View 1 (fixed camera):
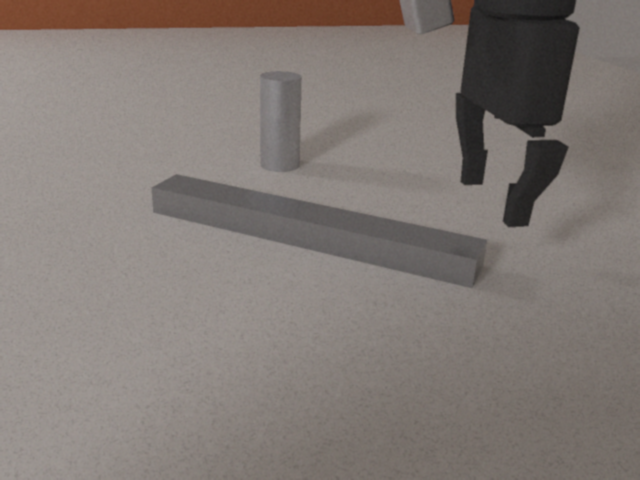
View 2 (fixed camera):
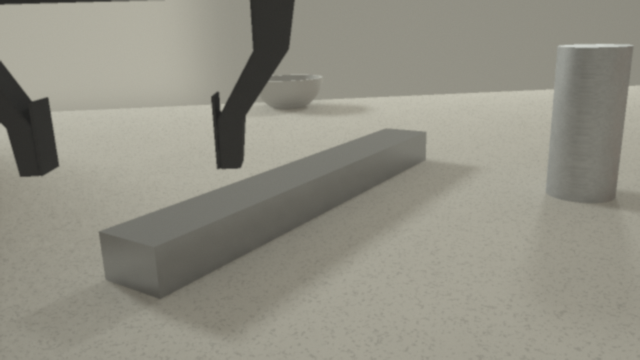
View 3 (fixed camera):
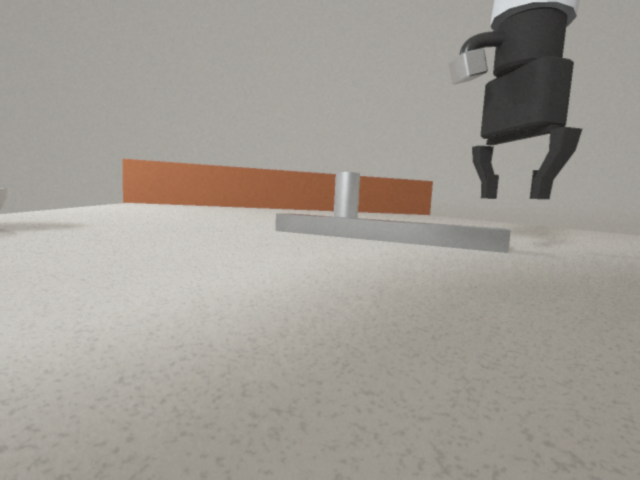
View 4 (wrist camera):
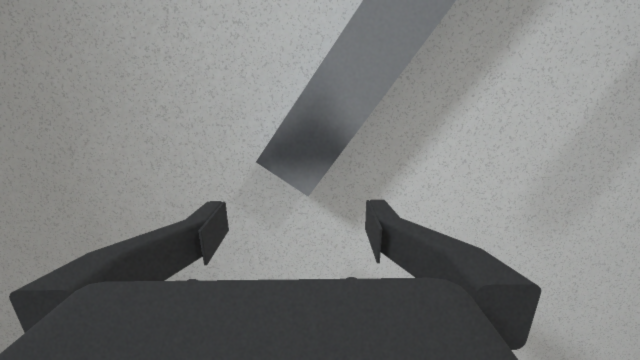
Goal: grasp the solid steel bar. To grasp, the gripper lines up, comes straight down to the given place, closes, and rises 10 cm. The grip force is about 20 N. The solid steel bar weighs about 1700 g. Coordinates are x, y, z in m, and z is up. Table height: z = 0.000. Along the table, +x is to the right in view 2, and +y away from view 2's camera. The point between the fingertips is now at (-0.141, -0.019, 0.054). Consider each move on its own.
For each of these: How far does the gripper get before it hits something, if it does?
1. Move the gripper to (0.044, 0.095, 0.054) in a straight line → About 0.191 m
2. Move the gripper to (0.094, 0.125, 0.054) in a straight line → About 0.191 m
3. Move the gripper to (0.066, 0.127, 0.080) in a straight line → About 0.205 m
